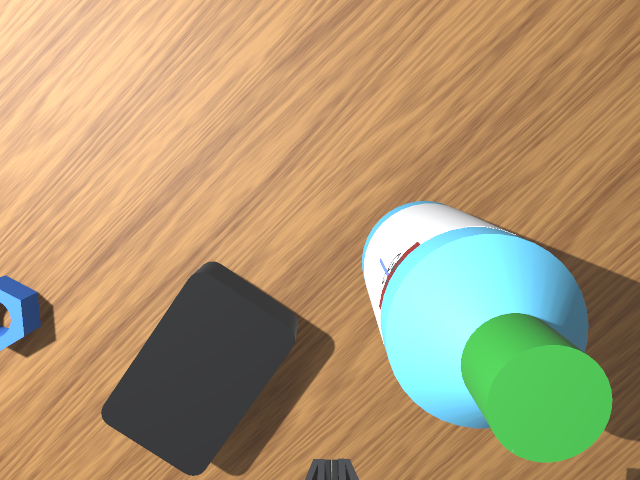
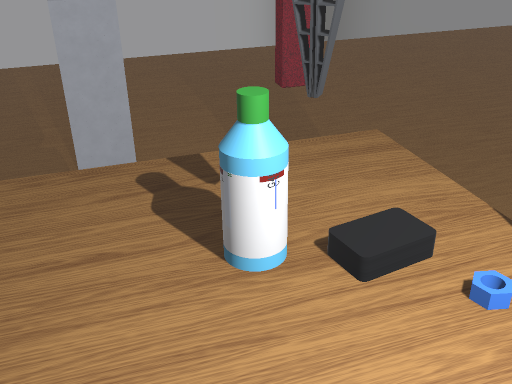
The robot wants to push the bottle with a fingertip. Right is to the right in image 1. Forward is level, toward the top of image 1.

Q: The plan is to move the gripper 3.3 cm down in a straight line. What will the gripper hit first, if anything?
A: Nothing
